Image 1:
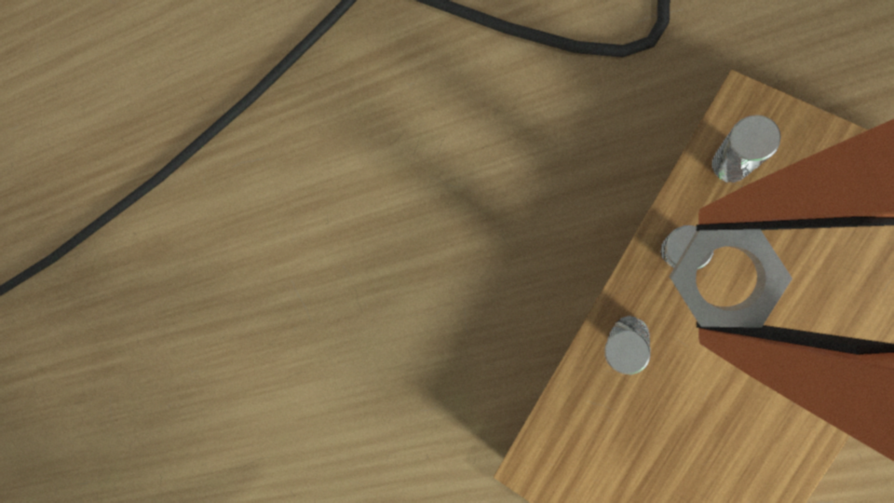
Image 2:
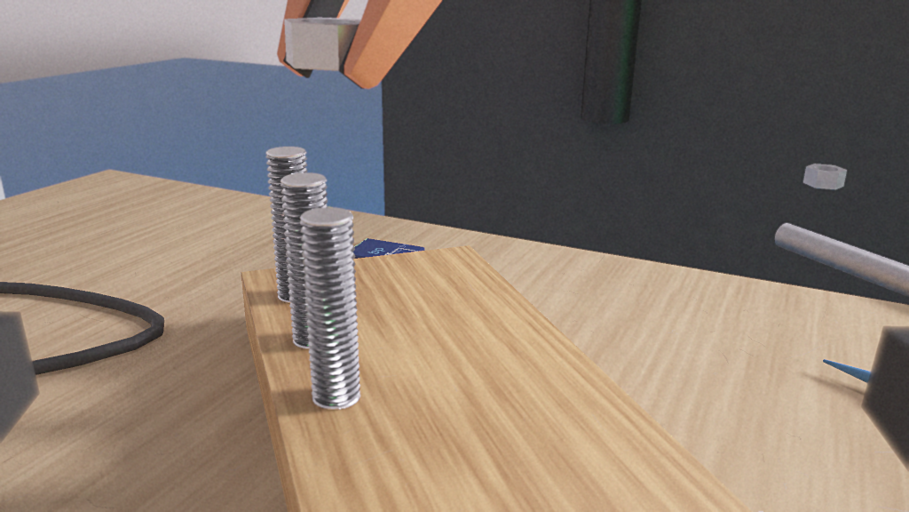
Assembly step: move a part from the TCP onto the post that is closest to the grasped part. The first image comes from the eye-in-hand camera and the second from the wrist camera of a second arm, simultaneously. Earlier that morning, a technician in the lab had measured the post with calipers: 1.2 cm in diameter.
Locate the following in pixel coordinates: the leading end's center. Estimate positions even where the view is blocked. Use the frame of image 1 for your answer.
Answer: [723, 276]
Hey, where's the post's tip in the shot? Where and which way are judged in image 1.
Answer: [689, 247]
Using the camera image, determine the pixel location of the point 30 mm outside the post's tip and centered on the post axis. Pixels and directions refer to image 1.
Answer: [699, 245]
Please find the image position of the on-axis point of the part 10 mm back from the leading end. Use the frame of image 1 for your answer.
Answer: [730, 278]
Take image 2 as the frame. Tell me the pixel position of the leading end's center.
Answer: [329, 64]
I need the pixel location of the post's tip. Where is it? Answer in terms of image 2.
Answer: [303, 178]
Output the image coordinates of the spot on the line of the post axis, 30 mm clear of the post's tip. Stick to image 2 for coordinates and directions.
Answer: [295, 59]
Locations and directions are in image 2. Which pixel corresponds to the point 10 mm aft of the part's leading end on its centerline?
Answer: [328, 22]
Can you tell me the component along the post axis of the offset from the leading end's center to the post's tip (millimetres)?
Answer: 29 mm
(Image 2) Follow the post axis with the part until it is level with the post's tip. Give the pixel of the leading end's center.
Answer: [334, 179]
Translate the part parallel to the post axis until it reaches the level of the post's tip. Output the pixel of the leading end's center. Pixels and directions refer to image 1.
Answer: [710, 273]
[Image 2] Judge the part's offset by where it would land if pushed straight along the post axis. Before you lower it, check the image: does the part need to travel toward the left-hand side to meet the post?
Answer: Yes
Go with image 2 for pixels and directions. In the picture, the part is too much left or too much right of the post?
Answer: Too much right
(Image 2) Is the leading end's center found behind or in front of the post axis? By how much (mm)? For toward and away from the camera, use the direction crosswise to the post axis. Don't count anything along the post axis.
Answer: in front, 2 mm
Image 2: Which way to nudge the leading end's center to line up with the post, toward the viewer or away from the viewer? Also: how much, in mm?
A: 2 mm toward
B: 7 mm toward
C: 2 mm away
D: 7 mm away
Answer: C
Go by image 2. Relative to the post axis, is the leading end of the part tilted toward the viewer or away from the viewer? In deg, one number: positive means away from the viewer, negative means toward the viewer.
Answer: 0
